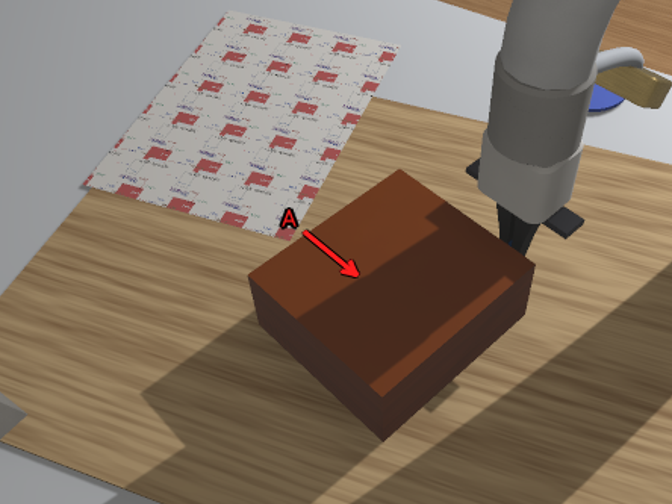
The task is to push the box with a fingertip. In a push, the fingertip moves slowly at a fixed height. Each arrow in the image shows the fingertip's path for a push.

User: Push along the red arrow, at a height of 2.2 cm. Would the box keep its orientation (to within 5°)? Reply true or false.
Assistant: true
